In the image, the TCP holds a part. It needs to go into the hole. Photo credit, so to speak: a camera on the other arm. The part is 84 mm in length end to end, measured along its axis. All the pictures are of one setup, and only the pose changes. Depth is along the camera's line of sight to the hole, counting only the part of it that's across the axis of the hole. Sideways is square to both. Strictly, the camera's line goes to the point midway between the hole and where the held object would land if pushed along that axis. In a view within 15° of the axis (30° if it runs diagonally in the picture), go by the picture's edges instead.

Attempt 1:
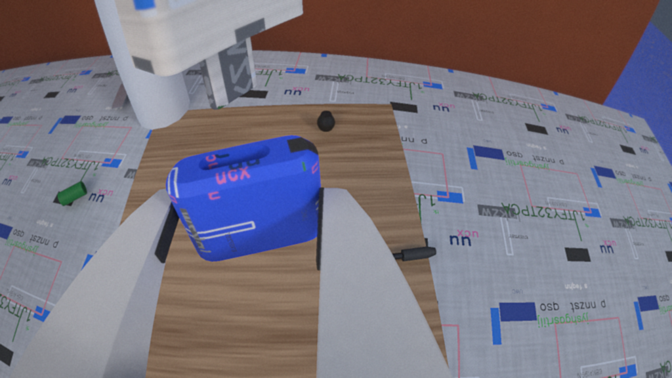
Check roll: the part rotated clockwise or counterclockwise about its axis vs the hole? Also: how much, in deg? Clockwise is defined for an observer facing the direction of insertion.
Counterclockwise, 40°

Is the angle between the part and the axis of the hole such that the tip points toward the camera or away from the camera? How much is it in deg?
Away, 2°

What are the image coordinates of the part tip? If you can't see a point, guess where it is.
(234,95)

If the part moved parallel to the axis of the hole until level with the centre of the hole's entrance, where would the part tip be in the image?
(240,125)

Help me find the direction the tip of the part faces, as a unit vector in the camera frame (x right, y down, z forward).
[0.01, 0.70, 0.71]

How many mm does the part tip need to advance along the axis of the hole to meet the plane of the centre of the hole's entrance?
9 mm

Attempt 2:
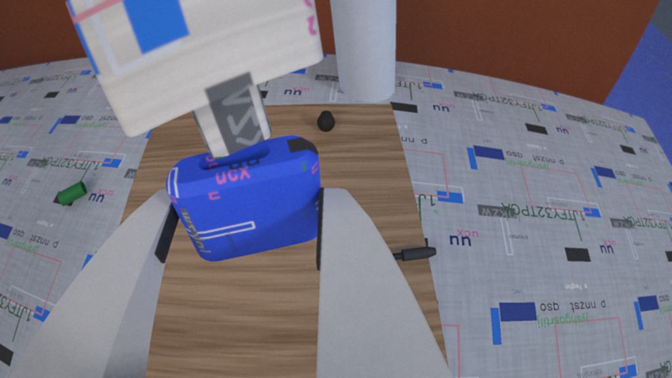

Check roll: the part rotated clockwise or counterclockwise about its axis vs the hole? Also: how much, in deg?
Counterclockwise, 11°

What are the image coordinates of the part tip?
(241,145)

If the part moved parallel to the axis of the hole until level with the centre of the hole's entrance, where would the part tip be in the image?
(244,155)

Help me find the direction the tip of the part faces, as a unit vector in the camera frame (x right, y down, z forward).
[0.12, 0.71, 0.70]

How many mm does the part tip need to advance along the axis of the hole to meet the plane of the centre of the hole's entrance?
3 mm

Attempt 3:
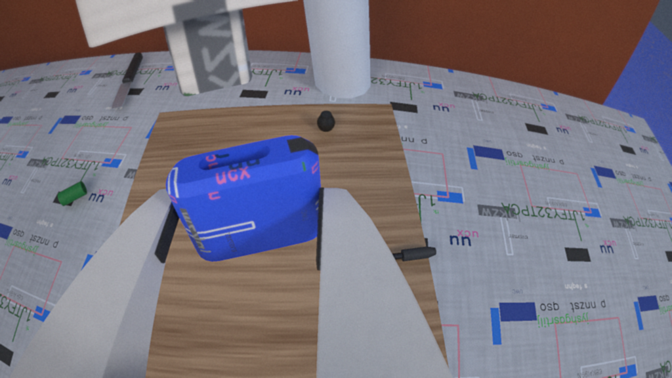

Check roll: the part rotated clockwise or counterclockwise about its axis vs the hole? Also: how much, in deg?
0°

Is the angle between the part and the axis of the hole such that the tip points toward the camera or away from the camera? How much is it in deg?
0°

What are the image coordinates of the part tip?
(216,86)

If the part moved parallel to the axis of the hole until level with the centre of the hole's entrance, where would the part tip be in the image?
(233,157)

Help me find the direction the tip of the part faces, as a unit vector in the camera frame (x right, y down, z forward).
[0.02, 0.73, 0.69]

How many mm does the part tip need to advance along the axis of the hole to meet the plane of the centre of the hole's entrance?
18 mm

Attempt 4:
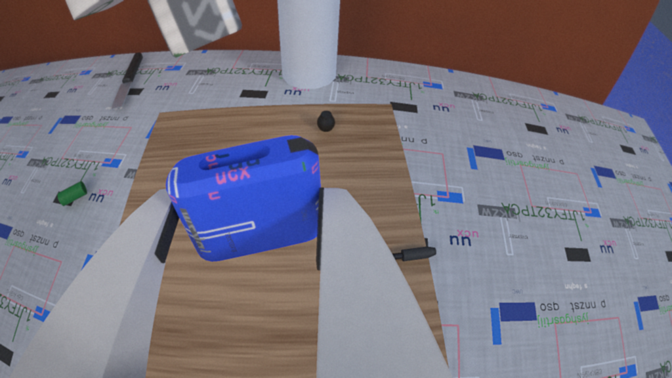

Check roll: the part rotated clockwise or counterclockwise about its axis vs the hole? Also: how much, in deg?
Clockwise, 10°

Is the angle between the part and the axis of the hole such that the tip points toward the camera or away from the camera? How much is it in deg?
Toward, 10°

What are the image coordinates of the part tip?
(207,42)

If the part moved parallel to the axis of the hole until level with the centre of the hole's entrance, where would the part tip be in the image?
(233,157)

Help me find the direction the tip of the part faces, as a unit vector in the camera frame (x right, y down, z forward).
[0.27, 0.76, 0.59]

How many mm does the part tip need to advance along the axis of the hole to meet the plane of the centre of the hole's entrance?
28 mm

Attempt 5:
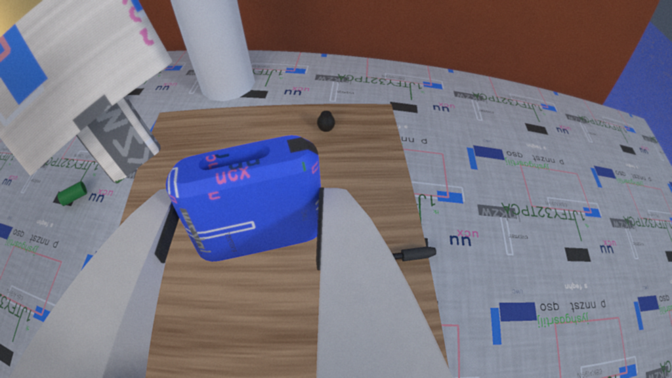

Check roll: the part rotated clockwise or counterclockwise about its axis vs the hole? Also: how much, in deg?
Counterclockwise, 18°

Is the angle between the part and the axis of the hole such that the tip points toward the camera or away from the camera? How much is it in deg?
Toward, 11°

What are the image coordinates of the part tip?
(137,165)

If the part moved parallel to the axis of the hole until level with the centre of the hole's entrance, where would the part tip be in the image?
(140,171)

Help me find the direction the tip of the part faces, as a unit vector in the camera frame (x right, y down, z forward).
[0.33, 0.70, 0.64]

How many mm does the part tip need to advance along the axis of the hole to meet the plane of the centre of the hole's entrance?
2 mm

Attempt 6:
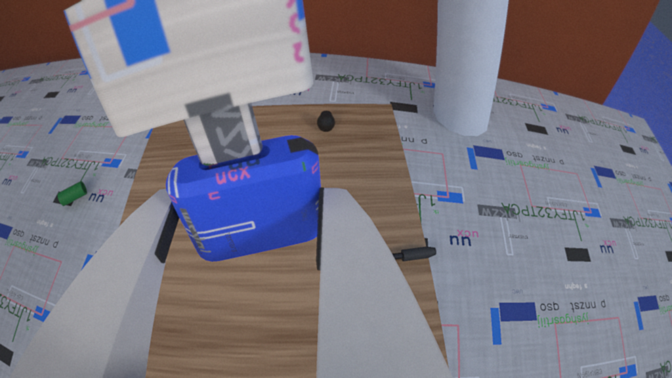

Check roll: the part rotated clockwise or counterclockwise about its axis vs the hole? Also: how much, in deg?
Clockwise, 3°

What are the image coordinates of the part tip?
(231,155)

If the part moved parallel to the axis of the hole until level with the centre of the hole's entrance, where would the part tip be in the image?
(232,157)

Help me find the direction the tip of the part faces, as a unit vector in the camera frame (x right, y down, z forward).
[0.08, 0.71, 0.70]

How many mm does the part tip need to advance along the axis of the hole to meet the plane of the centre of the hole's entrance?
1 mm

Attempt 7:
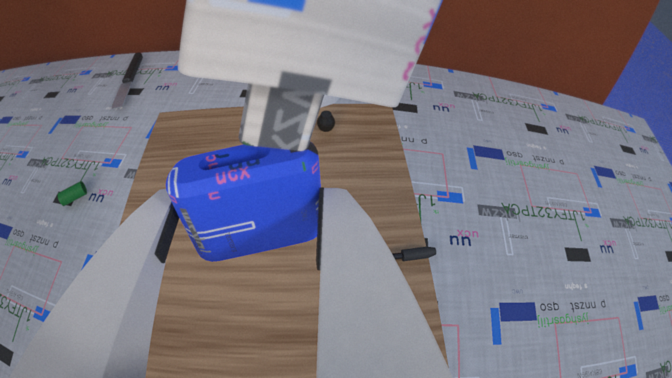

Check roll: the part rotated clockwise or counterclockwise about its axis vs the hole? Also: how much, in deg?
Clockwise, 2°

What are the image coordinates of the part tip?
(273,143)

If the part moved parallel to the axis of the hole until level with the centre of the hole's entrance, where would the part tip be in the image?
(276,162)

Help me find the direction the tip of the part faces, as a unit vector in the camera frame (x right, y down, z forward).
[-0.30, 0.75, 0.59]

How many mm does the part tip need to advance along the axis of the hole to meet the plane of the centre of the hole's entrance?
5 mm
